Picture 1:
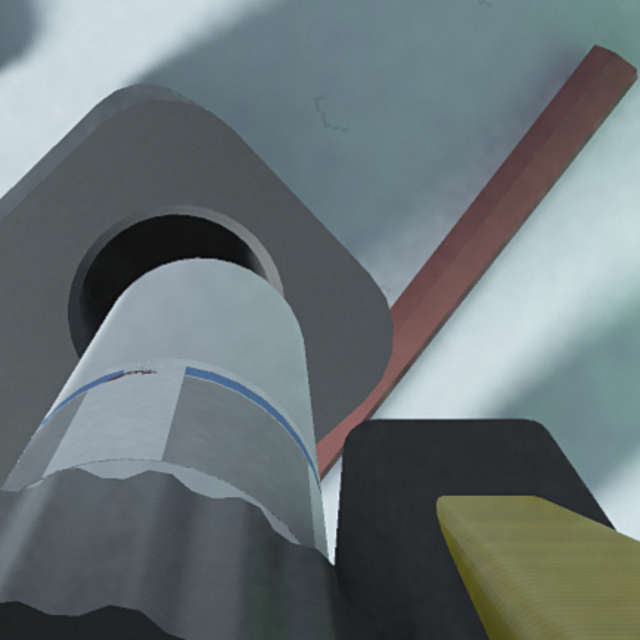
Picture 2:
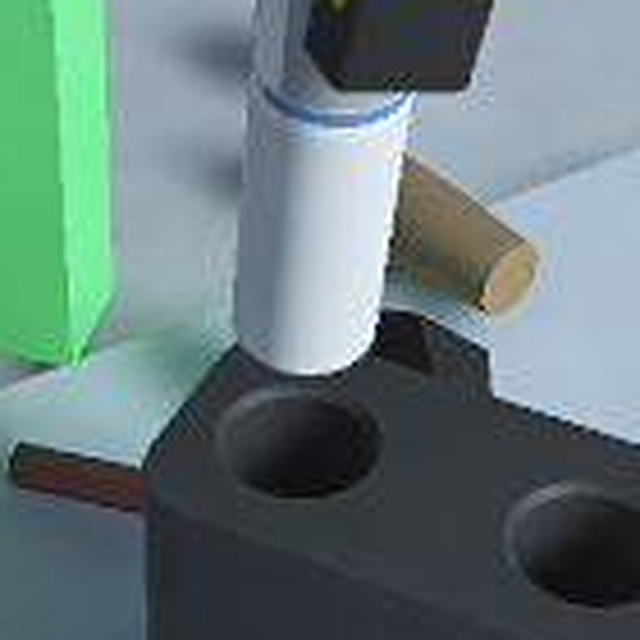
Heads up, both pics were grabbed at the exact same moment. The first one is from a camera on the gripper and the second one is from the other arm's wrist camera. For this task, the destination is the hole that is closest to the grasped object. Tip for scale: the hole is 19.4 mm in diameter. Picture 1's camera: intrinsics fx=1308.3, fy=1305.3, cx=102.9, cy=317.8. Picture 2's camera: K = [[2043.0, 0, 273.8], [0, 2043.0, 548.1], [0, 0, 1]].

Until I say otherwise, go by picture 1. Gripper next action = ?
Swing the grasped object's rear end 7.3 degrees right, pivoting on its tip. Move the grasped object 1.2 mm left. Then push it straight in.
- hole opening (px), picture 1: [176, 312]
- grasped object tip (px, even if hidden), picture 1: [201, 357]
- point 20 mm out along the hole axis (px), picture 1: [189, 359]
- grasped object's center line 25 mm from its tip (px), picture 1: [182, 442]
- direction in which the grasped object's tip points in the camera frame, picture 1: [0.12, -0.20, 0.97]
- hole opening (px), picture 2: [297, 440]
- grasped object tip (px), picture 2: [302, 326]
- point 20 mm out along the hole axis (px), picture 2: [304, 319]
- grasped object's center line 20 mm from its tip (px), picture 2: [316, 205]
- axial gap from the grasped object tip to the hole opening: 17.9 mm
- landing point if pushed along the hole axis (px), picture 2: [297, 434]
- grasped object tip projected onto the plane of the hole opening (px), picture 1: [188, 315]
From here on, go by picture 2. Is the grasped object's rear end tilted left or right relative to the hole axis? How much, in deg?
2.7 degrees right
